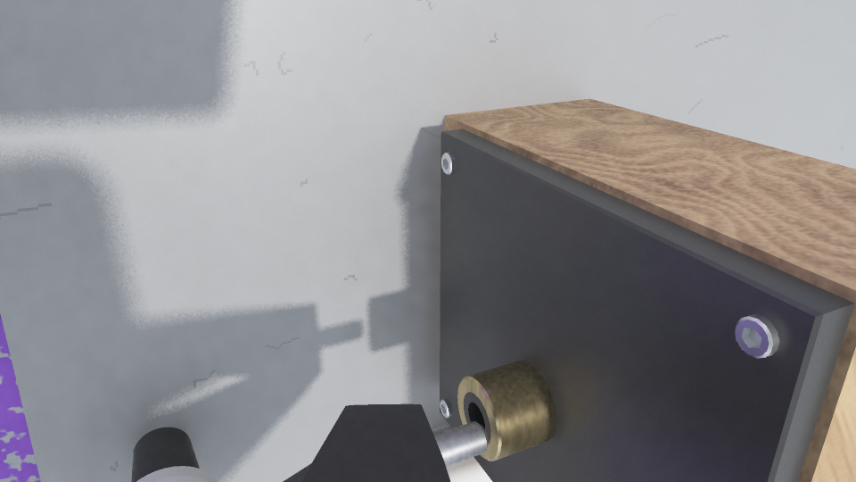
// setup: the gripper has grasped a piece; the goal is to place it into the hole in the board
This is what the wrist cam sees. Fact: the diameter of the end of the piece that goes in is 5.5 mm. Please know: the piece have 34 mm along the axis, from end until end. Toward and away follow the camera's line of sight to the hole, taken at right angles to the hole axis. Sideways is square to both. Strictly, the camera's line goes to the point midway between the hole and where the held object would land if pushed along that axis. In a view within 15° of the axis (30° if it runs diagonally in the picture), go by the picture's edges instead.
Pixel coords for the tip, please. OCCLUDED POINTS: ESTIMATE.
(482,435)
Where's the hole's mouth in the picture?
(476,418)
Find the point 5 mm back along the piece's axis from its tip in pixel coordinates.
(457,444)
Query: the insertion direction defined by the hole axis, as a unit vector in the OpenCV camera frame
[0.90, -0.18, 0.39]
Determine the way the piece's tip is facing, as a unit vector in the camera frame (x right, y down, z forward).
[0.90, -0.18, 0.39]
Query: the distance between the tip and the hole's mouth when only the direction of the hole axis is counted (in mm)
1.5 mm
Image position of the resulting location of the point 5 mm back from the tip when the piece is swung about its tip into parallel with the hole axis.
(457,444)
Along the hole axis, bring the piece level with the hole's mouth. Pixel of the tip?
(490,433)
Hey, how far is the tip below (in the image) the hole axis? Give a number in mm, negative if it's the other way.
3.0
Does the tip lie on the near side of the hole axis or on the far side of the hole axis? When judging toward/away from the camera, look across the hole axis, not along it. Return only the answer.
Near side
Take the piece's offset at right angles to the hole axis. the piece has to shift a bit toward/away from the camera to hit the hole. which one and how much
away, 3.6 mm
